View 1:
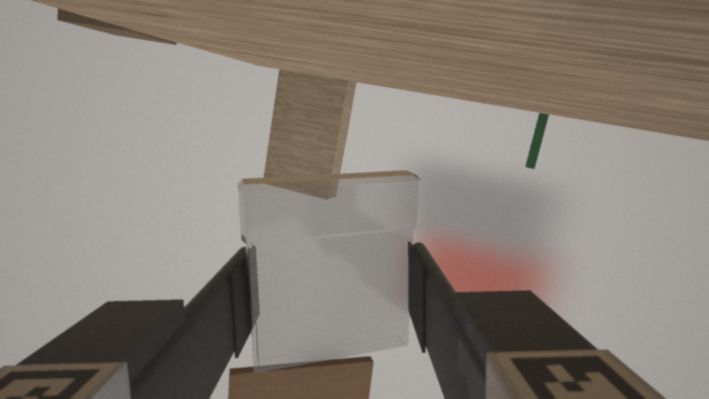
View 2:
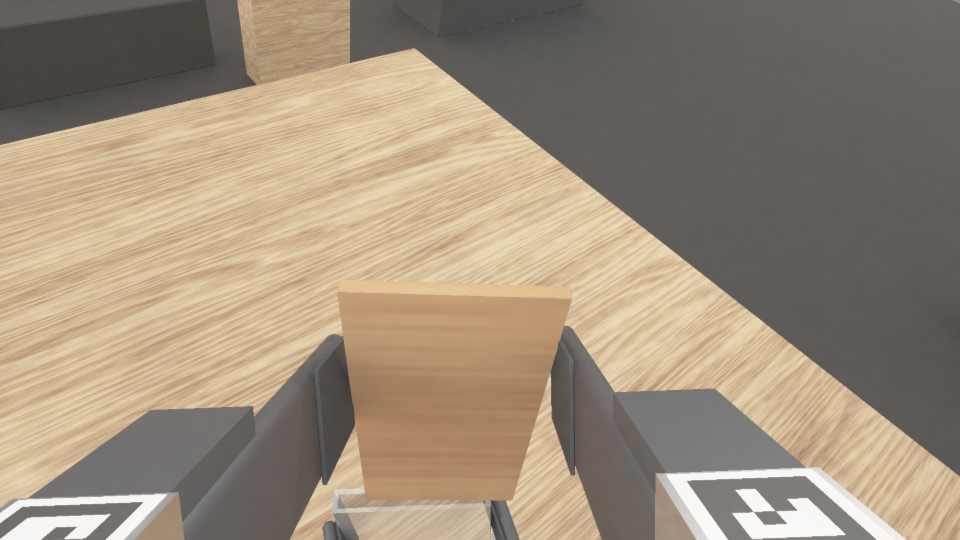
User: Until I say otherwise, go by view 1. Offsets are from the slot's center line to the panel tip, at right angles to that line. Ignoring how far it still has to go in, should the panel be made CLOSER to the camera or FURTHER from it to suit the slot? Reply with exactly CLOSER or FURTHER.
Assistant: FURTHER

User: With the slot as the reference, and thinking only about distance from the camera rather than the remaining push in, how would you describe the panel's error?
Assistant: Closer to the camera than the target

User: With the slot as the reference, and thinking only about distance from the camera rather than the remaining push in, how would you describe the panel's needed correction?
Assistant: Further from the camera

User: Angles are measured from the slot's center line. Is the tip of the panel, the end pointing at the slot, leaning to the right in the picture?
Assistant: Yes

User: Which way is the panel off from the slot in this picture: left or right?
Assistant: left
